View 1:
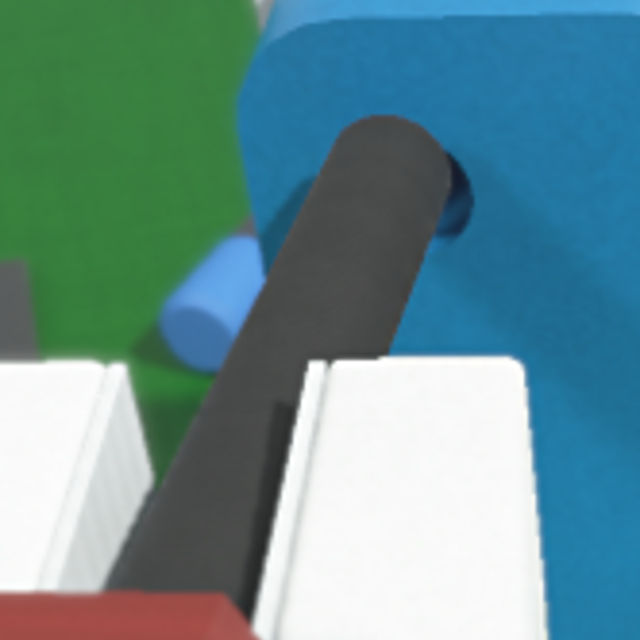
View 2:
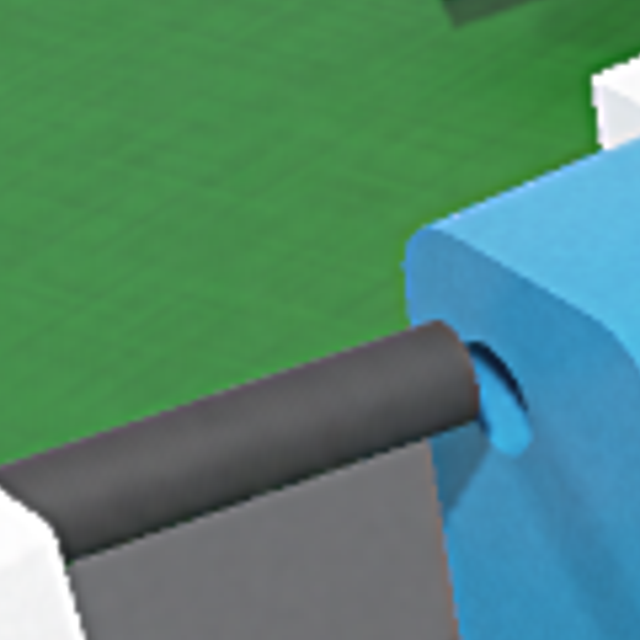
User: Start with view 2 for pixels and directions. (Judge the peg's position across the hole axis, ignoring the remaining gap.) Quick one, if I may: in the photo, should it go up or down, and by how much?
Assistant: Down, 2.7 mm
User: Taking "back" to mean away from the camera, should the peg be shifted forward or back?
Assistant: back
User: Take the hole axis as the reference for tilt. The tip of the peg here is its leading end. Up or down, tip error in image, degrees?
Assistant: Down 5°
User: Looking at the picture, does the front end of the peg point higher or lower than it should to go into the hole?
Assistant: lower
